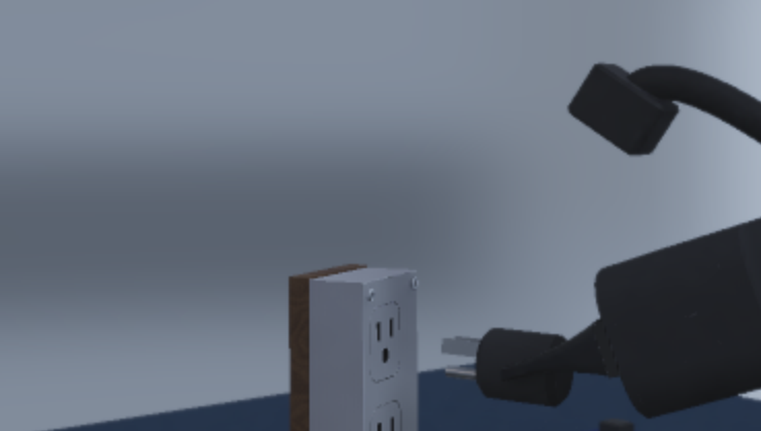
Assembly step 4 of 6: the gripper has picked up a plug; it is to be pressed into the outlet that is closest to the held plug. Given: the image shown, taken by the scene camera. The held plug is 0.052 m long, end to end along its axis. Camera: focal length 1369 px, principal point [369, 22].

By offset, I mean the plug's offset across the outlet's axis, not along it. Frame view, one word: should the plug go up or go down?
up
